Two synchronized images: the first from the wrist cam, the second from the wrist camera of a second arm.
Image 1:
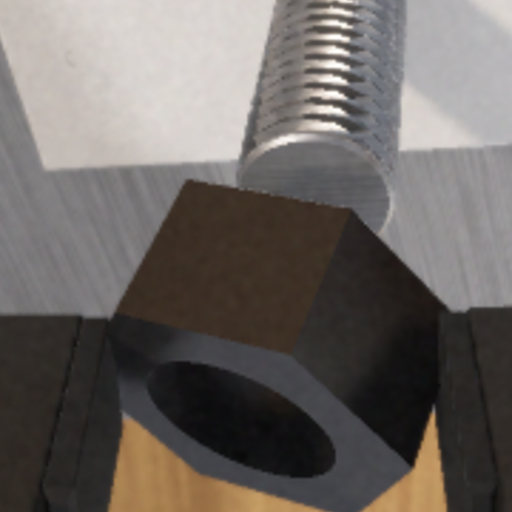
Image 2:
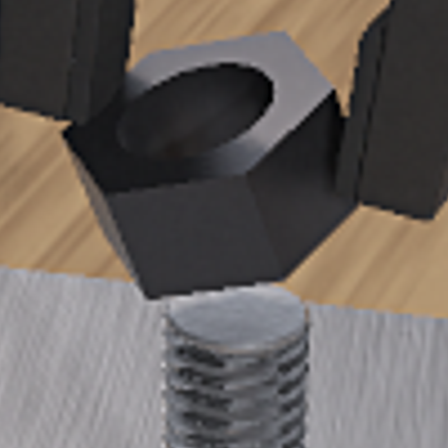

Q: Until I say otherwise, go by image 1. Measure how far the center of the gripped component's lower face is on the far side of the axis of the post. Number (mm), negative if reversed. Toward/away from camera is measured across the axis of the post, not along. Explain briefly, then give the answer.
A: Image 1: leading end at (299, 282), post at (313, 200)
Image 2: leading end at (236, 217), post at (237, 310)
Let g be the gap along the axis, d the offset away from image 1's camera, and s the offset to the right in image 1
s ≈ -0.3 mm
In image 1 it looks 7.3 mm out along the axis: 0.66 g + 0.75 d = 7.3
In image 2 it looks 9.7 mm out along the axis: 0.88 g - 0.43 d - 0.2 s = 9.7
Solving: g = 11.0 mm, d = 0.1 mm
Answer: 0.1
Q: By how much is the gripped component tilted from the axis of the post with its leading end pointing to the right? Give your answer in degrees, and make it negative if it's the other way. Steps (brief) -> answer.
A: Leading end at (299, 282)
10 mm back along its center line: (256, 382)
If it were straight, that would be at (286, 372)
The difference has a component of 28.9 px to the left
At about 12.24 px/mm, that's 28.9 / 12.24 = 2.4 mm
Its rear end leans asin(2.4 / 10) = 14° that way, so its leading end points to the right
Answer: 14
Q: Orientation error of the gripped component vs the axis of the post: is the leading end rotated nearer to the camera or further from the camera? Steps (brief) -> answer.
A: If it were straight, the gripped component would be seen about 45° from end-on
It's seen about 61° from end-on
Its rear end leans 61 - 45 = 16° further from the camera, so its leading end points nearer to the camera
Answer: nearer
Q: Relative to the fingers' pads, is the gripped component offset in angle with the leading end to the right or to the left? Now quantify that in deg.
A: 21° right
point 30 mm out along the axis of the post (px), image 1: (276, 467)
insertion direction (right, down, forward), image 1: [0.11, -0.52, 0.85]
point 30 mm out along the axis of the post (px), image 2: (243, 48)
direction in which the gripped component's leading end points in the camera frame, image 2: [0.23, 0.73, 0.65]
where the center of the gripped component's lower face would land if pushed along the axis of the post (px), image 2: (234, 309)
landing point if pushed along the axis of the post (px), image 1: (311, 200)
